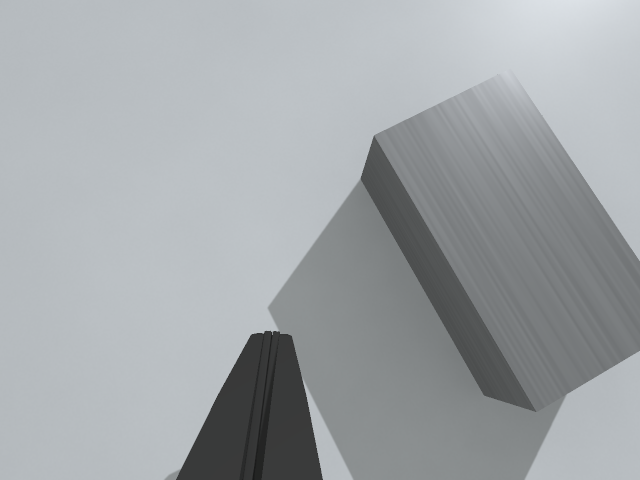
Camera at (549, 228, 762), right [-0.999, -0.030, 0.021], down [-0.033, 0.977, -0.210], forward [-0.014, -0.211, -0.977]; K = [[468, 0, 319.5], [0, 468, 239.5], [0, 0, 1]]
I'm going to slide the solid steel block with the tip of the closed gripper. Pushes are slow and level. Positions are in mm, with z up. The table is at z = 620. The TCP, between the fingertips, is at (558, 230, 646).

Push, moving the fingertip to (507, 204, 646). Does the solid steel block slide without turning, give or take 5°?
Yes.
